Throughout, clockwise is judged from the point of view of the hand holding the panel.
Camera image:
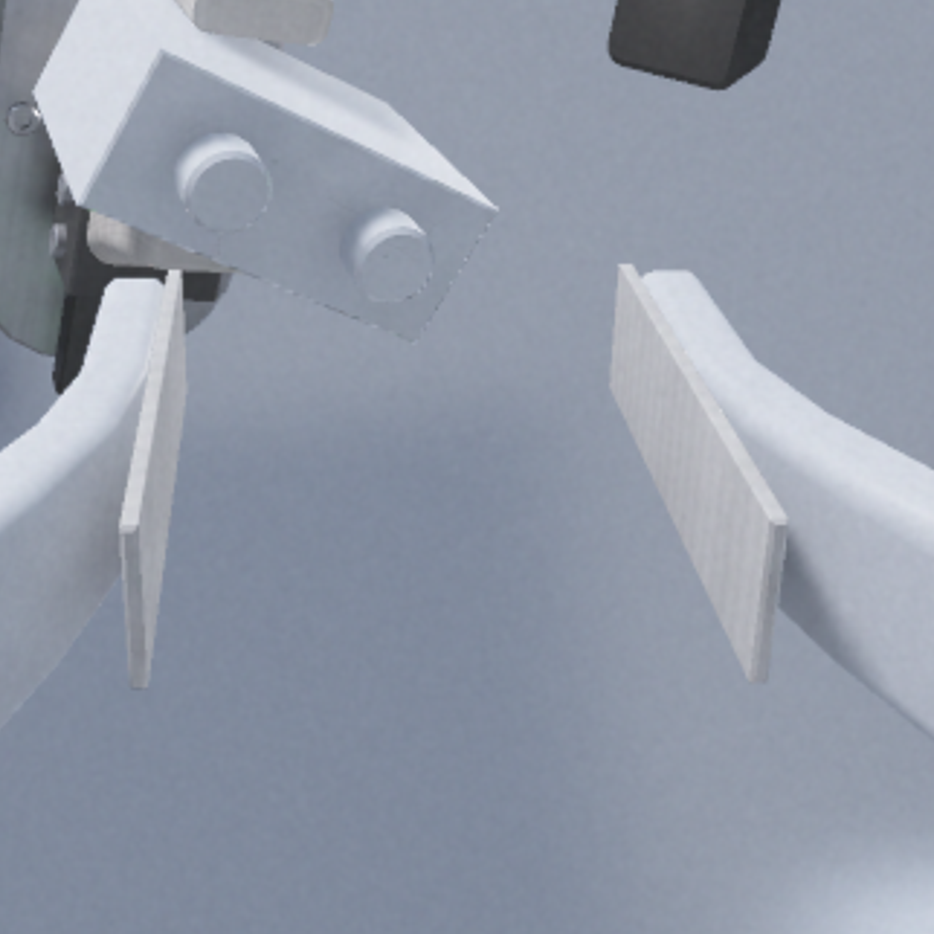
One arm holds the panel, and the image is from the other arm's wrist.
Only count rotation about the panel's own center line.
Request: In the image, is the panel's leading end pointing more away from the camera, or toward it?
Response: Toward
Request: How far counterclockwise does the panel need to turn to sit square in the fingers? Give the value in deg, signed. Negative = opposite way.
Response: -19
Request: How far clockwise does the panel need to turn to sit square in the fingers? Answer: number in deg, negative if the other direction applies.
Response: 19
